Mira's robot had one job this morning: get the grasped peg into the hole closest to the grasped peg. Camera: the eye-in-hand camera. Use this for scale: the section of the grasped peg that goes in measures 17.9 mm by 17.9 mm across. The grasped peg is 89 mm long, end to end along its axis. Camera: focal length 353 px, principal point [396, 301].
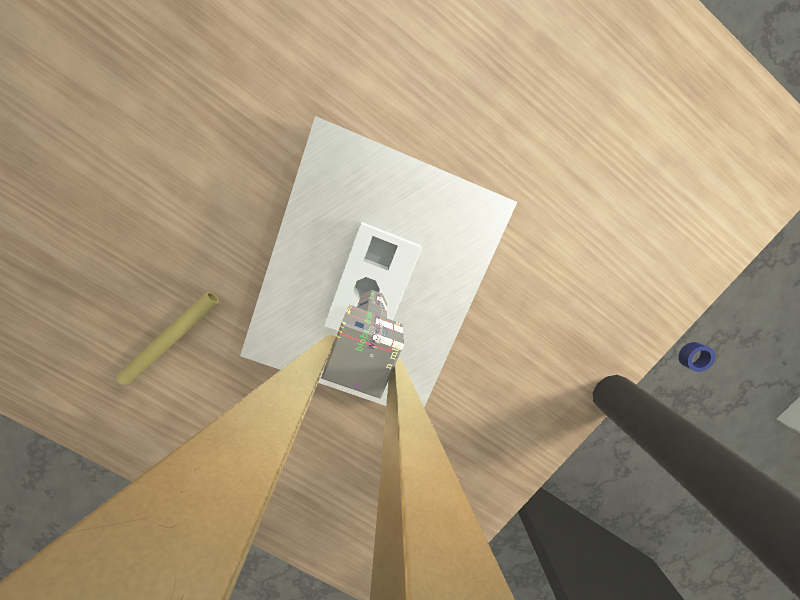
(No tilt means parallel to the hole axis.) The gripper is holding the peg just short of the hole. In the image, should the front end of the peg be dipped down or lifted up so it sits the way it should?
down
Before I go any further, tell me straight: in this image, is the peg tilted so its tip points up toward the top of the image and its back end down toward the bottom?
Yes
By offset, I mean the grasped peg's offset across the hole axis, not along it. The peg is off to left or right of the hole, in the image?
Right
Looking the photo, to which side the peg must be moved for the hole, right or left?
Left
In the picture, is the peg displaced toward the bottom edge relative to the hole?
Yes
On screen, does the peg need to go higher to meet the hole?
Yes
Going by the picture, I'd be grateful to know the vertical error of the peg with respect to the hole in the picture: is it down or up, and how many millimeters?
Down, 2.5 mm
